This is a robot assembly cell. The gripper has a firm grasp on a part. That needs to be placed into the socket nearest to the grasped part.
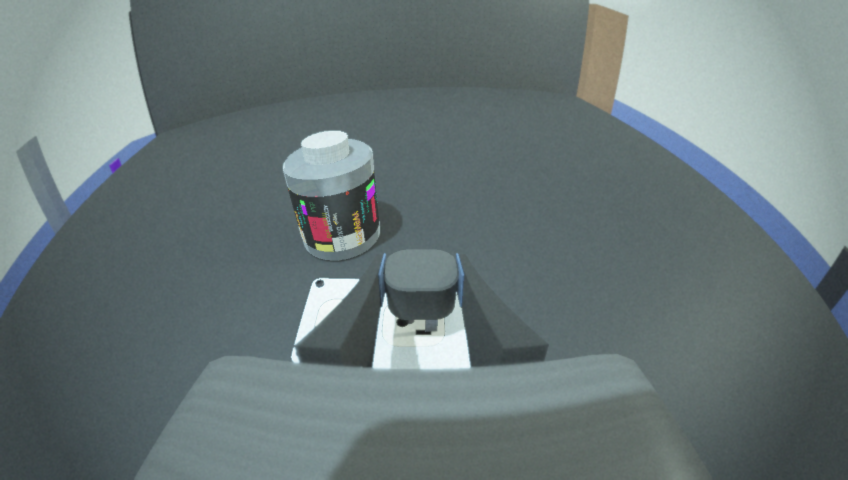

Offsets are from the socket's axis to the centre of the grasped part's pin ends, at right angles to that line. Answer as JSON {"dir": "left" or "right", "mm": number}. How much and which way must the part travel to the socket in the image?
{"dir": "left", "mm": 4.1}
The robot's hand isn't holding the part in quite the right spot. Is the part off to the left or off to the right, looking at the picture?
It's off to the right.
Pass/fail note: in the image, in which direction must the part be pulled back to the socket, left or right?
Left
